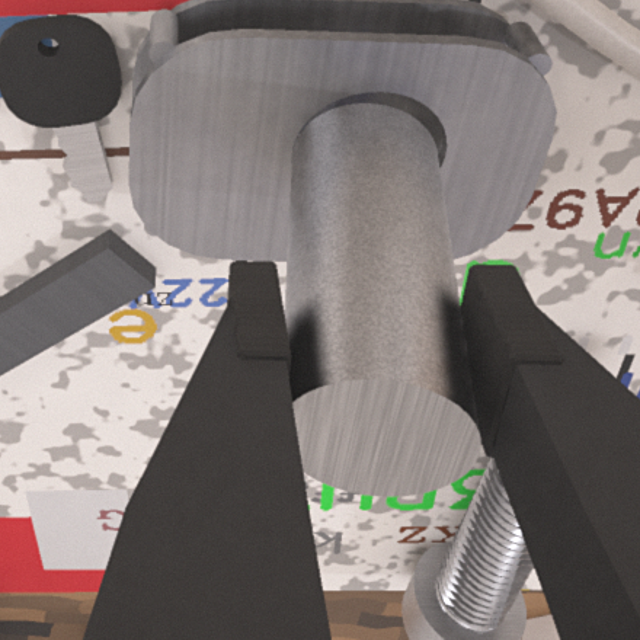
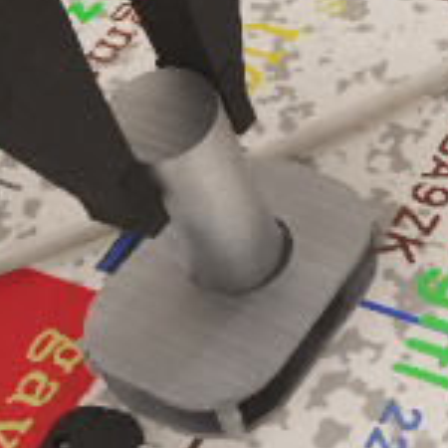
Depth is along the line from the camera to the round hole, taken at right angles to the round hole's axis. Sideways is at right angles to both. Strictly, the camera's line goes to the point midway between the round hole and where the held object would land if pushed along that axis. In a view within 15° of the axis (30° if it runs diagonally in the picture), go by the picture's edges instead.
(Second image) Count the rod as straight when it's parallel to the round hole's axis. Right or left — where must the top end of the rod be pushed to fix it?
It must be pushed to the right.
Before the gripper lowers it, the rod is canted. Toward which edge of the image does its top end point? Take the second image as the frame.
Left
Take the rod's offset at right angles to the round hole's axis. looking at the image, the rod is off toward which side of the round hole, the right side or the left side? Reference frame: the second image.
the left side
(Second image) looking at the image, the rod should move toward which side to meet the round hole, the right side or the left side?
the right side
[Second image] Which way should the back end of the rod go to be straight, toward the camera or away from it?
Away from the camera, by 6.0°.
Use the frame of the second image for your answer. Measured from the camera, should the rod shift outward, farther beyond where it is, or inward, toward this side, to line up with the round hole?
Outward
